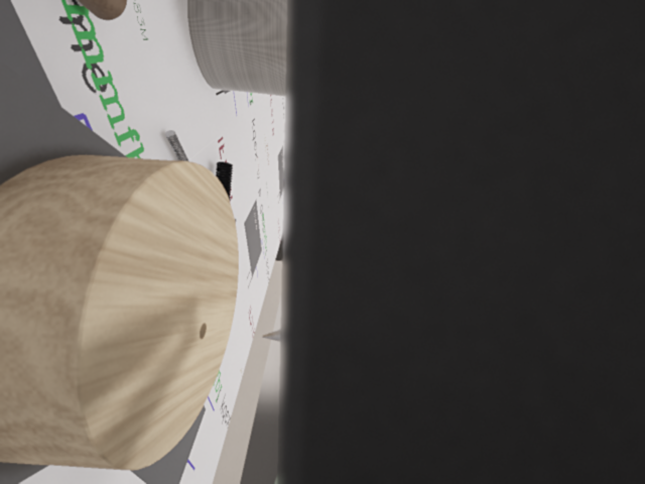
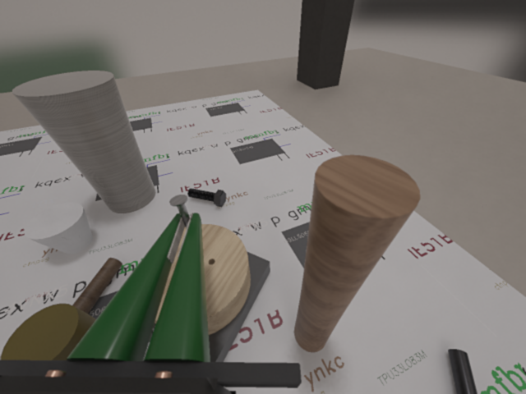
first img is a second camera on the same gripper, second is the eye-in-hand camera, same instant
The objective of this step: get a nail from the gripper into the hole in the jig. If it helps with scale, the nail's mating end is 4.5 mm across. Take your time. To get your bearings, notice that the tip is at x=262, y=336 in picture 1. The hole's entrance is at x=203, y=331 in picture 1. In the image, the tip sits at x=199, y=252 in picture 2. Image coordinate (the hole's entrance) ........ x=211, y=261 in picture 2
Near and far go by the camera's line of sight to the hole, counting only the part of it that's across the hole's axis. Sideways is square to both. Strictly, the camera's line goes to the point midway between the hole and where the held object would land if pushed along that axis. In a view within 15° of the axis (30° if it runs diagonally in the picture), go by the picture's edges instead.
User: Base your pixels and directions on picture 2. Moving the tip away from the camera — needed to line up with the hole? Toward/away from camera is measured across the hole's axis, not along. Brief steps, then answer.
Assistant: Picture 2: tip at x=199, y=252, hole at x=211, y=261
Picture 1: tip at x=262, y=336, hole at x=203, y=331
Let g be the gap along the axis, d the offset away from picture 2's camera, and s the offset to the right in picture 2
s ≈ -5.4 mm
In picture 2 it looks 8.6 mm out along the axis: 0.56 g + 0.83 d + 0.02 s = 8.6
In picture 1 it looks 17.2 mm out along the axis: 0.93 g + 0.18 d + 0.32 s = 17.2
Solving: g = 21.1 mm, d = -3.7 mm
=> Yes
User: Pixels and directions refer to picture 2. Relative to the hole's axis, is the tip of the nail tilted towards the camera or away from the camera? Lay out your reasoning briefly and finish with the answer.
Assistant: Tip at x=199, y=252
30 mm back along its center line: x=186, y=219
If it were straight, that would be at x=188, y=223
The difference has a component of 4.6 px away from the camera
At about 1.2 px/mm, that's 4.6 / 1.2 = 3.8 mm
Its tail end leans asin(3.8 / 30) = 7° that way, so its tip points towards the camera
=> Towards
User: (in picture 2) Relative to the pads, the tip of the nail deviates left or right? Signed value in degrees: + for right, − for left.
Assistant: 4
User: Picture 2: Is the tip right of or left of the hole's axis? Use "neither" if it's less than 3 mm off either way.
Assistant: Left
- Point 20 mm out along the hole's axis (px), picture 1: x=263, y=335
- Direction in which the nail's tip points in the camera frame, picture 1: [-1.00, 0.03, -0.08]
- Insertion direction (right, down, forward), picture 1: [-1.00, -0.06, 0.01]
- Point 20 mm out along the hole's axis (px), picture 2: x=206, y=246
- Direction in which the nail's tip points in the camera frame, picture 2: [0.10, 0.80, 0.59]
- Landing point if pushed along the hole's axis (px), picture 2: x=206, y=268
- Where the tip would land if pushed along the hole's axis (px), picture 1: x=194, y=332
